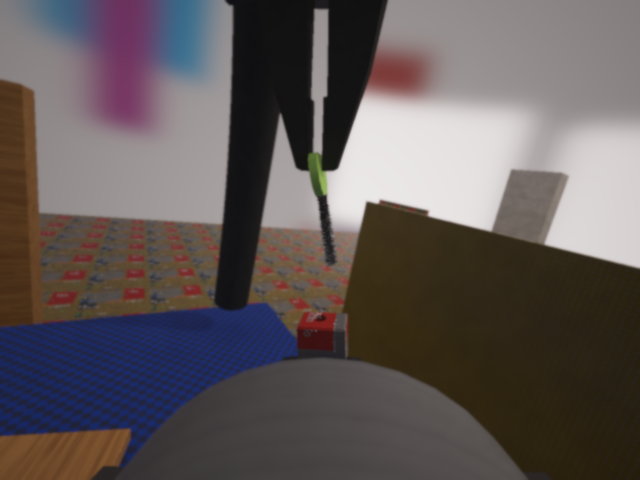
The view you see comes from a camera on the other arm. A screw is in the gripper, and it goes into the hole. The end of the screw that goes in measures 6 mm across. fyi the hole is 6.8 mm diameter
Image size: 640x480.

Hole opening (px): (320, 318)
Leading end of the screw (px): (331, 264)
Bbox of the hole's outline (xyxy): [313, 315, 327, 321]
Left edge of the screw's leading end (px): (325, 265)
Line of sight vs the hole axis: 64°
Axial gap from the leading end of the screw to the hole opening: 28.3 mm
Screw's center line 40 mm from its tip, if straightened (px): (331, 172)
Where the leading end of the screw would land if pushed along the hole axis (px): (332, 323)

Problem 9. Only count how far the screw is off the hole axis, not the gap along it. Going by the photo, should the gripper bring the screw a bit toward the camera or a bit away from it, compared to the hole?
A bit away from the camera, 5.1 mm.

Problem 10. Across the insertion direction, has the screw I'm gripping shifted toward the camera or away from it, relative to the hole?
It has shifted toward the camera.

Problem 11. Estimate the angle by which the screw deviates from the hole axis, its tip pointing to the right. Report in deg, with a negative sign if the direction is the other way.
8

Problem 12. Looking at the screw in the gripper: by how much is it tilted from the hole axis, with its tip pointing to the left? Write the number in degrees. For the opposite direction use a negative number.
-8
